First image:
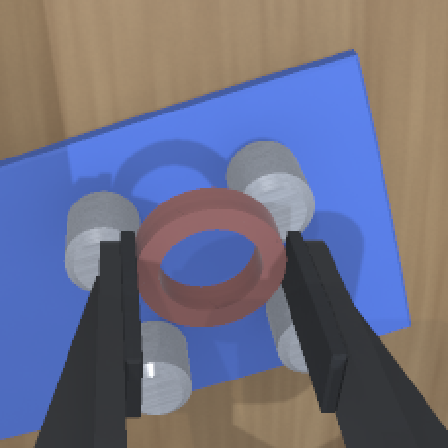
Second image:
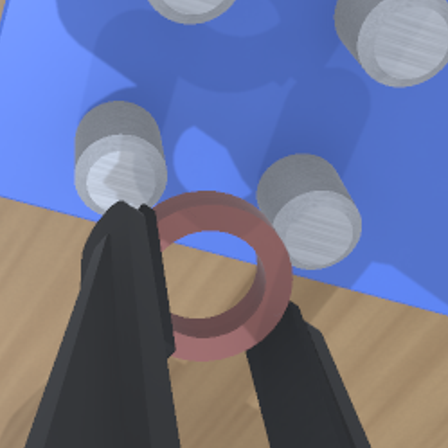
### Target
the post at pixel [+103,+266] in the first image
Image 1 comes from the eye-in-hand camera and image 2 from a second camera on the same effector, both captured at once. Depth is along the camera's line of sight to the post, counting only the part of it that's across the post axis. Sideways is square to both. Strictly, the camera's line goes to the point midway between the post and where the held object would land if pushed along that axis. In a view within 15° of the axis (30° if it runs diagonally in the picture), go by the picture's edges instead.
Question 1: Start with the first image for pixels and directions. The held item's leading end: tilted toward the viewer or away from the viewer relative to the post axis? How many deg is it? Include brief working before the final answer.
Leading end at (206, 247)
10 mm back along its center line: (214, 285)
If it were straight, that would be at (212, 279)
The difference has a component of 6.3 px away from the viewer
At about 5.13 px/mm, that's 6.3 / 5.13 = 1.2 mm
Its back end leans asin(1.2 / 10) = 7° that way, so its leading end points toward the viewer
=> Toward, 7 deg

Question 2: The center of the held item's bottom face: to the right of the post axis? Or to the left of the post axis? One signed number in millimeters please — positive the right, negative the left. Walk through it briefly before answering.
Leading end at (206, 247), post at (103, 266)
Gap along the axis ≈ 11.8 mm
Pushed straight on, it lands at (199, 214)
Its miss has a component of 100.6 px to the right
Scale that way ≈ 5.37 px/mm
Offset = 100.6 / 5.37 = 18.7 mm
=> 18.7

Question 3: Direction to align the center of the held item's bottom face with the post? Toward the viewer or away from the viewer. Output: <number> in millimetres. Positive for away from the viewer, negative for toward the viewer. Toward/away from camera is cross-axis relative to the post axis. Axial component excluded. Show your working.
The first image: leading end at (206, 247), post at (103, 266)
The second image: leading end at (200, 267), post at (319, 236)
Let g be the gap along the axis, d the offset away from the first image's camera, and s the offset to the right in the first image
s ≈ 18.7 mm
In the first image it looks -3.3 mm out along the axis: 0.54 g + 0.84 d - 0.09 s = -3.3
In the second image it looks -2.7 mm out along the axis: 0.53 g - 0.46 d - 0.71 s = -2.7
Solving: g = 11.7 mm, d = -9.5 mm
=> 9.5
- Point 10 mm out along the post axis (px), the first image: (103, 296)
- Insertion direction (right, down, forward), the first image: [0.00, -0.47, 0.88]
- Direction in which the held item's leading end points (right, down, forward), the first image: [-0.04, -0.57, 0.82]
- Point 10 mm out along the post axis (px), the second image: (333, 268)
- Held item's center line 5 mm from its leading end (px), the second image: (205, 281)
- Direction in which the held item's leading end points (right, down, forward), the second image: [-0.03, -0.36, 0.93]
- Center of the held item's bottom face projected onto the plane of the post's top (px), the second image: (192, 230)

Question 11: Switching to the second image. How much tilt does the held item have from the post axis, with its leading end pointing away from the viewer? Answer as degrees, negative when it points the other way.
6

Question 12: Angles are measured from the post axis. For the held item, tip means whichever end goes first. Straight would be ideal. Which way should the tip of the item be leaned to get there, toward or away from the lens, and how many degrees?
Toward the lens, 6°
